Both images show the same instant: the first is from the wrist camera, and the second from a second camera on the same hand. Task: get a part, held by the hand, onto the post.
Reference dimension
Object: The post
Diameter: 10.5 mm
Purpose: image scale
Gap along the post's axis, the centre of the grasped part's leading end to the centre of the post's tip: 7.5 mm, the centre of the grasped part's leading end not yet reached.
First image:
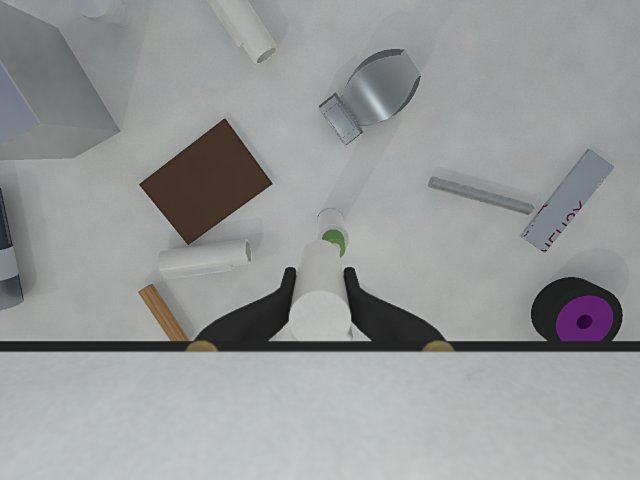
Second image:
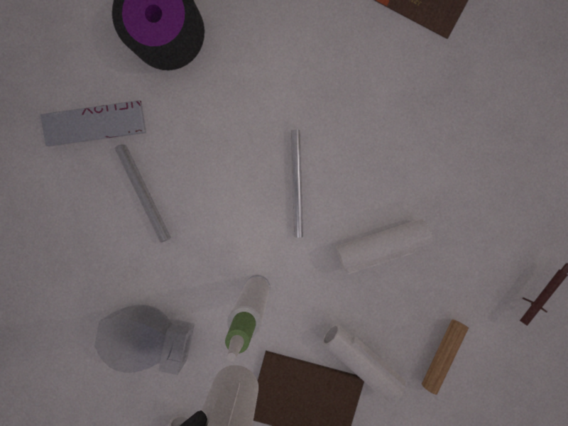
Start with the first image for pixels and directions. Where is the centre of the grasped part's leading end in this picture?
x=319, y=258
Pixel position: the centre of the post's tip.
x=335, y=256
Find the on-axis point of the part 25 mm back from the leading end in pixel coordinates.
x=319, y=281
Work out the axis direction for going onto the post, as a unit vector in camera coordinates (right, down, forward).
[0.00, -0.23, 0.97]
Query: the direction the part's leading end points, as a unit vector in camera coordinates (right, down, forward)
[0.00, -0.23, 0.97]
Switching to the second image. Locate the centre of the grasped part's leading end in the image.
x=235, y=386
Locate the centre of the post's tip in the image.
x=231, y=357
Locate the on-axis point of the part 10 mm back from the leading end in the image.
x=228, y=409
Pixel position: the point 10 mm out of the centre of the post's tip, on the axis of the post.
x=224, y=375
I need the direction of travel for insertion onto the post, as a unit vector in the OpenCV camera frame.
[0.02, -0.06, 1.00]
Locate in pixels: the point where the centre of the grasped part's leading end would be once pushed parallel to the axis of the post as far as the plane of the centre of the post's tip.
x=239, y=372
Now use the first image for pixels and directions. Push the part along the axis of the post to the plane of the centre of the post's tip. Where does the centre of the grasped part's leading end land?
x=319, y=253
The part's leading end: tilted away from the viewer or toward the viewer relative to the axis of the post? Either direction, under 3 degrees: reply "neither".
neither
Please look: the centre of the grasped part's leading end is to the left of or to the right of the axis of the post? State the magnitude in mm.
left, 5.9 mm
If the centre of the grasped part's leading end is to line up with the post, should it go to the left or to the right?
right
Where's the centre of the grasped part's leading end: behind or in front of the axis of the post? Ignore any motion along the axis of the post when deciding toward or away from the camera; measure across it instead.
in front
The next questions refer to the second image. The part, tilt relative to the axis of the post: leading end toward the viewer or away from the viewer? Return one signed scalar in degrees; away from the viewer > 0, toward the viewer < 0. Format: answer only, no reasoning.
0
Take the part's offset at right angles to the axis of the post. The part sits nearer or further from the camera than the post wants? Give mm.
Further, 4.2 mm.
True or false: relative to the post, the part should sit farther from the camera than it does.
False
